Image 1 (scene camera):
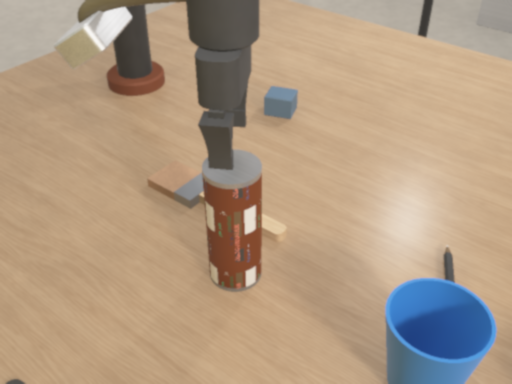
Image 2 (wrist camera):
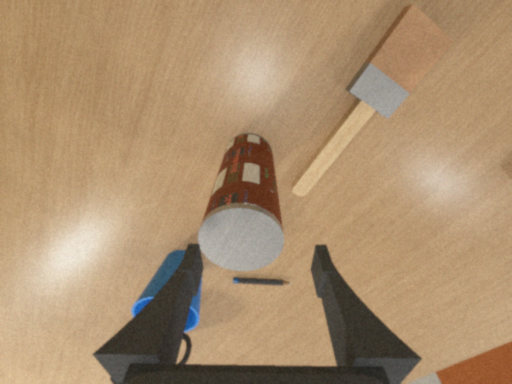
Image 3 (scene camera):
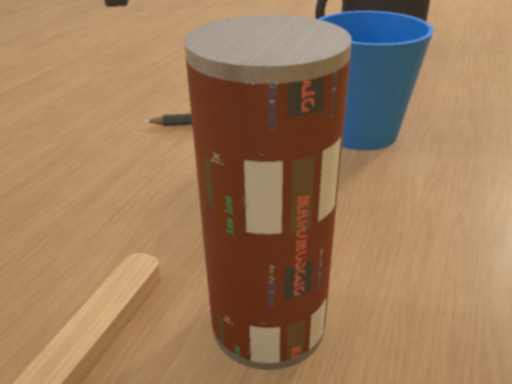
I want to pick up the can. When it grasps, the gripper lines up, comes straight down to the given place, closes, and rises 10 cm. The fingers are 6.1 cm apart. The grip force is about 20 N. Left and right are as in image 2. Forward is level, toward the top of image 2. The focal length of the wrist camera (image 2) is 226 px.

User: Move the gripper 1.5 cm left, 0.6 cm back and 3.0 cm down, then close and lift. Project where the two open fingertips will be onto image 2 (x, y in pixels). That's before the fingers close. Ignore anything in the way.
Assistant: (190, 227) and (280, 228)

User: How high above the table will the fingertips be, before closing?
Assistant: 11.9 cm

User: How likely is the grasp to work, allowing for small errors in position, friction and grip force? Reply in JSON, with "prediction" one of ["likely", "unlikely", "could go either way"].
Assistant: {"prediction": "could go either way"}

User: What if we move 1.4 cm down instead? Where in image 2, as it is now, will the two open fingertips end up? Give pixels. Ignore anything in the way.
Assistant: (206, 237) and (307, 238)

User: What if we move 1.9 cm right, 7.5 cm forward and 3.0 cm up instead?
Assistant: (214, 146) and (448, 147)
